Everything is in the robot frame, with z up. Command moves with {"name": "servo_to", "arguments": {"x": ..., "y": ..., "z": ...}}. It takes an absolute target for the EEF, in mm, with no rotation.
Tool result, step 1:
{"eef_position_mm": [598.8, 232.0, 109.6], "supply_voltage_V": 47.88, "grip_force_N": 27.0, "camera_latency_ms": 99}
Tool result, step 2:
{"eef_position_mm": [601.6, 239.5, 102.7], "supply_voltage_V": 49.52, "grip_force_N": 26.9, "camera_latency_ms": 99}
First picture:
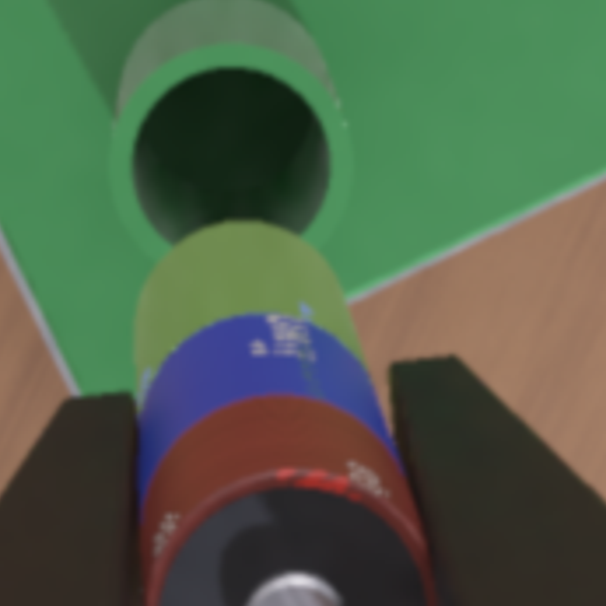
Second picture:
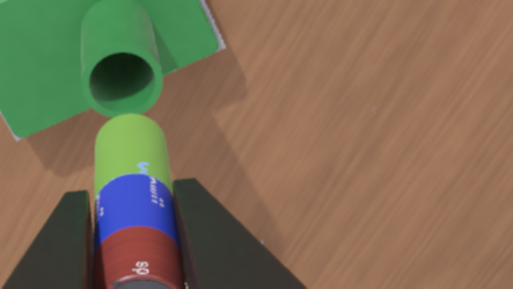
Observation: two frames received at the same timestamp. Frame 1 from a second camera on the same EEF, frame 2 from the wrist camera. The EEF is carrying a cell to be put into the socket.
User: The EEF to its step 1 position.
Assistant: {"name": "servo_to", "arguments": {"x": 598.8, "y": 232.0, "z": 109.6}}
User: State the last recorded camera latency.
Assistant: 99 ms
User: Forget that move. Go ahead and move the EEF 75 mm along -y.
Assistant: {"name": "servo_to", "arguments": {"x": 601.6, "y": 164.5, "z": 102.7}}
